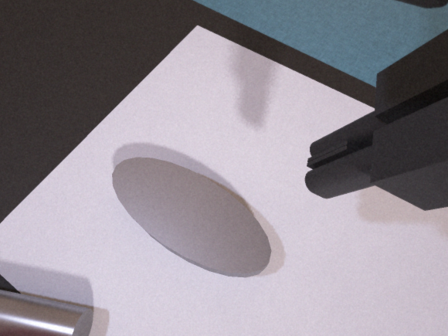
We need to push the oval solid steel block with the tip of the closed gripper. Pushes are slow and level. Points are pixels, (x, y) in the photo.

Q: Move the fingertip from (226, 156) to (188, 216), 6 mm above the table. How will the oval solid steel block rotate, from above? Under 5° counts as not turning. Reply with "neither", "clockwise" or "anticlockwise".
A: neither

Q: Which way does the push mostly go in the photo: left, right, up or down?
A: down
